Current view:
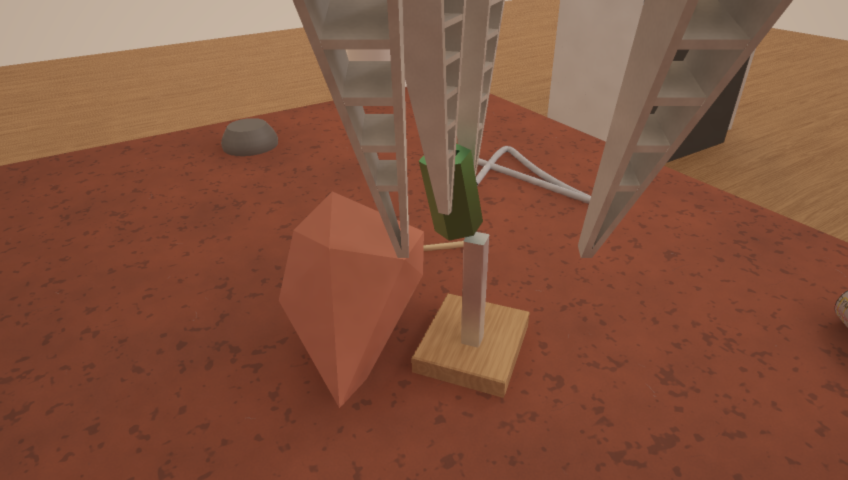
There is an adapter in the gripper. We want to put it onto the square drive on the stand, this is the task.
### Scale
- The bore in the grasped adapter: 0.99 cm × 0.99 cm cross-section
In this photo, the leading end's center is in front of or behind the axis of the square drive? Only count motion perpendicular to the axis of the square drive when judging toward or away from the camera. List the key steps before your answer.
Leading end at (458, 226), square drive at (476, 237)
Gap along the axis ≈ 4.4 mm
Pushed straight on, it lands at (458, 235)
Its miss has a component of 2.1 px away from the viewer
Scale that way ≈ 1.19 px/mm
Offset = 2.1 / 1.19 = 1.8 mm
Final answer: Behind

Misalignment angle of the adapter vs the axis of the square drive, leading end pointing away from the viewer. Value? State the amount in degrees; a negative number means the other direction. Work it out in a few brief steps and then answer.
Leading end at (458, 226)
10 mm back along its center line: (455, 208)
If it were straight, that would be at (459, 207)
The difference has a component of 0.6 px toward the viewer
At about 1.13 px/mm, that's 0.6 / 1.13 = 0.5 mm
Its back end leans asin(0.5 / 10) = 3° that way, so its leading end points away from the viewer
Final answer: 3

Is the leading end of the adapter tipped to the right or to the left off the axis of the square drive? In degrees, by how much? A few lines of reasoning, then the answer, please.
Leading end at (458, 226)
10 mm back along its center line: (455, 208)
If it were straight, that would be at (459, 207)
The difference has a component of 4.1 px to the left
At about 2.3 px/mm, that's 4.1 / 2.3 = 1.8 mm
Its back end leans asin(1.8 / 10) = 10° that way, so its leading end points to the right
Final answer: Right, 10°

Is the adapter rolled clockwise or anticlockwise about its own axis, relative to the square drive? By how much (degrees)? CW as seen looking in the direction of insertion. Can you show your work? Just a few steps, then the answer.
Across its leading end, its midline runs from (440, 224) to (478, 229)
Matched to the square drive, that would run from (439, 225) to (479, 227)
So it's rolled about 6° clockwise
Final answer: Clockwise, 6°

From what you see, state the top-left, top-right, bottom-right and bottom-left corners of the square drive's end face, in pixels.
(469, 230), (489, 234), (483, 245), (463, 241)

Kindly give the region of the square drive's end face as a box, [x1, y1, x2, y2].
[463, 230, 489, 245]

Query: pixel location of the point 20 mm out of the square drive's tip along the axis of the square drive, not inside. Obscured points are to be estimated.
(478, 198)

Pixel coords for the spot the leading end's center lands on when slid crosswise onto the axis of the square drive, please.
(476, 229)
